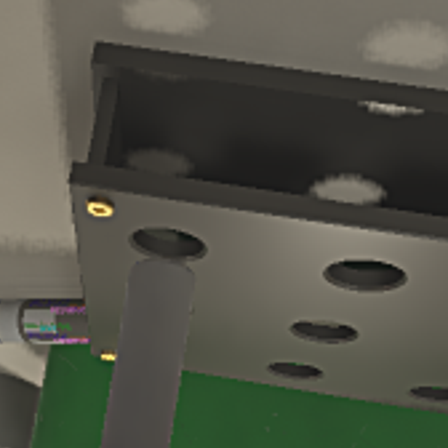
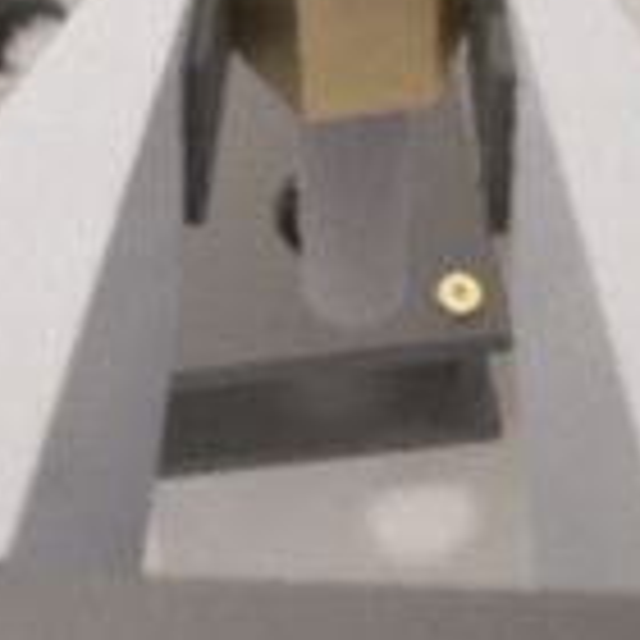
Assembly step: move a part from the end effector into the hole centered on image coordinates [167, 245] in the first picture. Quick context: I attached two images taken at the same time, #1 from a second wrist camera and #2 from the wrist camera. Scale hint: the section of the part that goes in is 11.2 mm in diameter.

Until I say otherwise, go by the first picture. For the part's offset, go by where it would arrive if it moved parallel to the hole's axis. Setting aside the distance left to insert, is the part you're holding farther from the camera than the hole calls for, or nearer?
Nearer
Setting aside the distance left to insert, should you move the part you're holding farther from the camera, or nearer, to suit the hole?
Farther
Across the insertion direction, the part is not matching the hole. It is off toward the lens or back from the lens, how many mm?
Toward the lens, 18 mm.
